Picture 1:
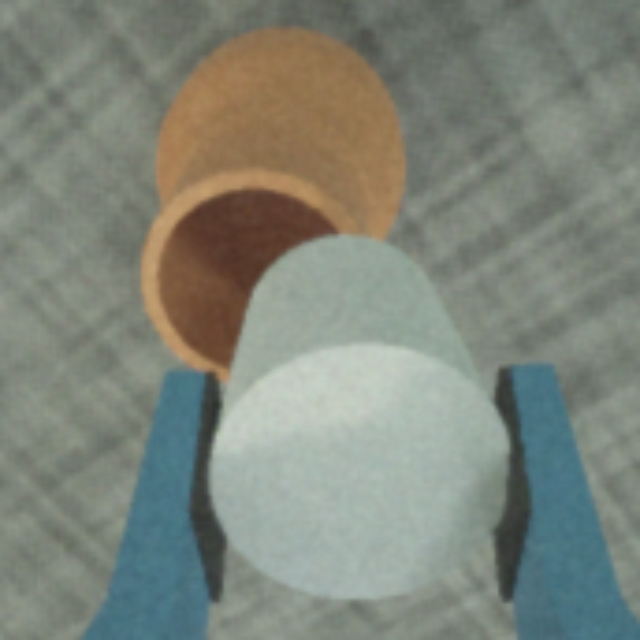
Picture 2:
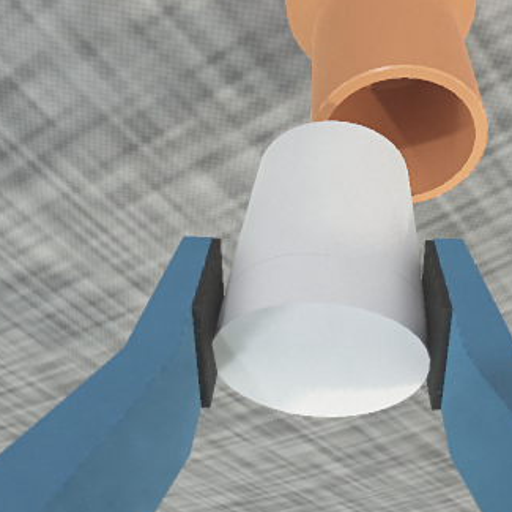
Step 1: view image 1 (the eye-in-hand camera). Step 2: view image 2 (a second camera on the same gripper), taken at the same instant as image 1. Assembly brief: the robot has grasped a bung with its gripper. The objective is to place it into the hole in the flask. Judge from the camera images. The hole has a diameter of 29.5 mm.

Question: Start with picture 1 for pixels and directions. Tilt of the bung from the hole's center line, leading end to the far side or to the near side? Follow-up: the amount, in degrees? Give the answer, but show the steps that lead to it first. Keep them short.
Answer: Leading end at [343, 328]
30 mm back along its center line: [355, 439]
If it were straight, that would be at [341, 446]
The difference has a component of 8.1 px to the near side
At about 7.78 px/mm, that's 8.1 / 7.78 = 1.0 mm
Its tail end leans asin(1.0 / 30) = 2° that way, so its leading end points to the far side
So: 2 degrees to the far side

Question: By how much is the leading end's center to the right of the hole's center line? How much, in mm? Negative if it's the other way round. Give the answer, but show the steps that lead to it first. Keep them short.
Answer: Leading end at [343, 328], hole at [256, 286]
Gap along the axis ≈ 12.2 mm
Pushed straight in, it lands at [343, 293]
Its miss has a component of 87.5 px right
Scale that way ≈ 6.79 px/mm
Offset = 87.5 / 6.79 = 12.9 mm
So: 12.9

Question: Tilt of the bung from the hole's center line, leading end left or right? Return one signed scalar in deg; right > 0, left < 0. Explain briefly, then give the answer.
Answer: Leading end at [343, 328]
30 mm back along its center line: [355, 439]
If it were straight, that would be at [341, 446]
The difference has a component of 12.8 px right
At about 9.15 px/mm, that's 12.8 / 9.15 = 1.4 mm
Its tail end leans asin(1.4 / 30) = 3° that way, so its leading end points left
So: -3
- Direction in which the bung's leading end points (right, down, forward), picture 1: [0.01, -0.49, 0.87]
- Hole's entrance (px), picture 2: [399, 141]
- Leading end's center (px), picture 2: [333, 178]
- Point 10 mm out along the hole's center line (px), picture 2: [404, 176]
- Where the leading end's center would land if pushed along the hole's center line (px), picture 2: [332, 135]
